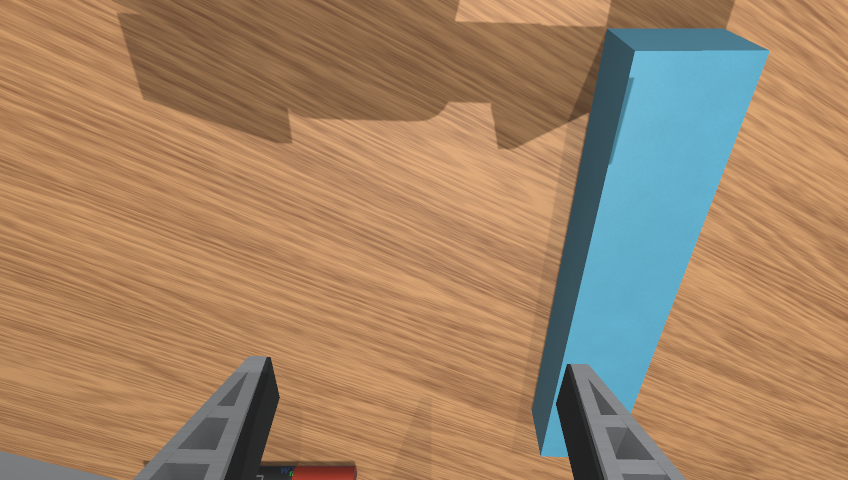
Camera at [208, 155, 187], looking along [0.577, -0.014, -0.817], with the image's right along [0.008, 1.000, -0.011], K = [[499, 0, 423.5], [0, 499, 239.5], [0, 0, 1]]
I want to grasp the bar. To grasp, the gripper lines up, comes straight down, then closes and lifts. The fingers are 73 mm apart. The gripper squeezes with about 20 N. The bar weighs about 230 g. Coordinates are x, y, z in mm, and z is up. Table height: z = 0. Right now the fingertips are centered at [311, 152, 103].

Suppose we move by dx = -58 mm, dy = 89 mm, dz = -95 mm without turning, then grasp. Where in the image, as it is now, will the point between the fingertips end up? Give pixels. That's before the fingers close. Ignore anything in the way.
[681, 47]

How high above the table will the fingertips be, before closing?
8 mm

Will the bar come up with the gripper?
Yes

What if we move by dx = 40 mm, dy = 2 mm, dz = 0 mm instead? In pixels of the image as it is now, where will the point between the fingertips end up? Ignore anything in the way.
[428, 468]

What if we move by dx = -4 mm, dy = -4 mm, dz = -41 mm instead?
[409, 268]

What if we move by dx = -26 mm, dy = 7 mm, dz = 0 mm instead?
[447, 305]

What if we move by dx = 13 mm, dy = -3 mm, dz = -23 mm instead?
[410, 349]

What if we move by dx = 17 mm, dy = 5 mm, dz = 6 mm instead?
[436, 440]

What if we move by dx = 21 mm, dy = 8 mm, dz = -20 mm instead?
[445, 373]

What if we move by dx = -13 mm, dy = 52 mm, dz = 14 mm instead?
[655, 393]
